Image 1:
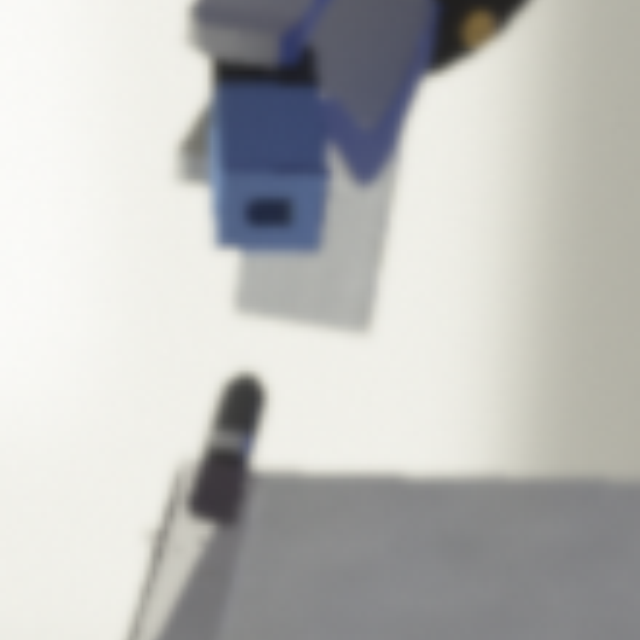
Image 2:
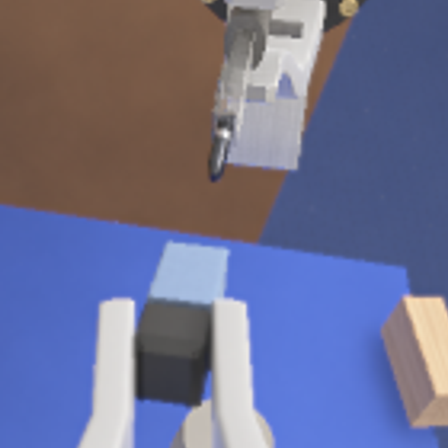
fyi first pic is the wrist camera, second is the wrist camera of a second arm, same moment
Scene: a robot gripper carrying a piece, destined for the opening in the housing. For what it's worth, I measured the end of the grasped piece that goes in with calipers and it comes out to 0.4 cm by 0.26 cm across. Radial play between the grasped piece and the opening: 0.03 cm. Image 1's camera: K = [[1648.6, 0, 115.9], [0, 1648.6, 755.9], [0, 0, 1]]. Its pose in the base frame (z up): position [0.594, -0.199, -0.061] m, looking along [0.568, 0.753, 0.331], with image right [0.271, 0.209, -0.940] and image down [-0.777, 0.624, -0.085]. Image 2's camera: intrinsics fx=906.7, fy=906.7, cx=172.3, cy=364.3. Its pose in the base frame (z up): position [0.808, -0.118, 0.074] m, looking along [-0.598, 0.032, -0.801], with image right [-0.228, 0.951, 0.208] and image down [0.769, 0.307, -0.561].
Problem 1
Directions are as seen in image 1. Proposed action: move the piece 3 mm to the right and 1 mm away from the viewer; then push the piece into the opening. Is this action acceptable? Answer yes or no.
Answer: No. Swing the piece's tail end 11.7° to the right, pivoting on its tip. Then make that move, and slide it straight in.
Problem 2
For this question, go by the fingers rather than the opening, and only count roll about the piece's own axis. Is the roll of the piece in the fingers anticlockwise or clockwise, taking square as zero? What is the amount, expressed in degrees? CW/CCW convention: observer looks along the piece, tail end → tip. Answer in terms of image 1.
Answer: Unclear from this view: probably between 26.0° clockwise and 5.0° anticlockwise. A closer look or another angle would help.
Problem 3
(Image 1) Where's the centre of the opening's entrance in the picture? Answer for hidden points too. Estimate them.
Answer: [270, 212]
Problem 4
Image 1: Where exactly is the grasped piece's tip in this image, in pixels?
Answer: [248, 376]
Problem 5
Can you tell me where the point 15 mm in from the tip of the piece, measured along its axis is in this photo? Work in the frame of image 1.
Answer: [215, 498]
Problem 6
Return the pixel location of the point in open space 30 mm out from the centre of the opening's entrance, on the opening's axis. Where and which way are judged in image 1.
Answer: [287, 425]
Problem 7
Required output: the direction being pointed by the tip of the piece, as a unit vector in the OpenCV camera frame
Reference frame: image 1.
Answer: [0.22, -0.75, 0.62]
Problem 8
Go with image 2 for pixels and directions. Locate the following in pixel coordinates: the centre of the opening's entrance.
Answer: [195, 275]
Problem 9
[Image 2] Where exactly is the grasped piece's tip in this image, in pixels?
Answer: [213, 178]
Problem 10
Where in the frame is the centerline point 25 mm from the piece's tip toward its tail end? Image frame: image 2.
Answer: [233, 92]
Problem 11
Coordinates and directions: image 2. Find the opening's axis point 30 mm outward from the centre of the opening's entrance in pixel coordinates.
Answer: [221, 182]
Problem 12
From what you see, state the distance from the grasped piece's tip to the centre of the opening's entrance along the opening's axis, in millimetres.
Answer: 25
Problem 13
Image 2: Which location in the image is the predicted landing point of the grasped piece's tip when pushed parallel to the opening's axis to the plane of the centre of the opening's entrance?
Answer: [189, 256]
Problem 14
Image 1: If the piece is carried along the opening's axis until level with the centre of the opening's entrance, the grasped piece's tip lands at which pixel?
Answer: [238, 203]
